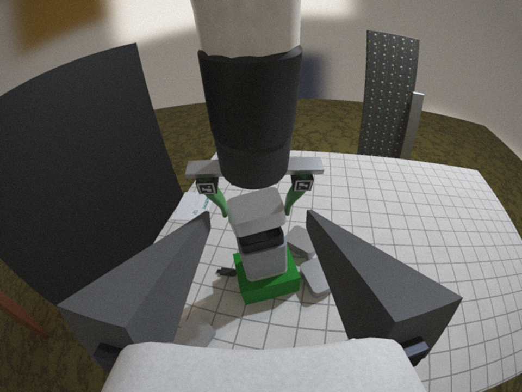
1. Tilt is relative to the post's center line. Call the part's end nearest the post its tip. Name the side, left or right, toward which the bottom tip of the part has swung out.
right

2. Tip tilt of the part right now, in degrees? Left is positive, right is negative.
-5.1°

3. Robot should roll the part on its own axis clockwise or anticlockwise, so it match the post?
anticlockwise

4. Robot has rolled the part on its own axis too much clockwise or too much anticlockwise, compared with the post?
clockwise

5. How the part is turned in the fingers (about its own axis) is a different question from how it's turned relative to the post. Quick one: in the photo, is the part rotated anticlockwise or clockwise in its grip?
It's rotated anticlockwise in its grip.

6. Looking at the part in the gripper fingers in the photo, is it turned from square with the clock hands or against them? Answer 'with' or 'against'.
against

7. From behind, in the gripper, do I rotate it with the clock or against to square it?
with

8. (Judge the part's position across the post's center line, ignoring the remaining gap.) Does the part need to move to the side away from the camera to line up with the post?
Yes

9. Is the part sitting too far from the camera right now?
No

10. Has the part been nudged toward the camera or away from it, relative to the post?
Toward it
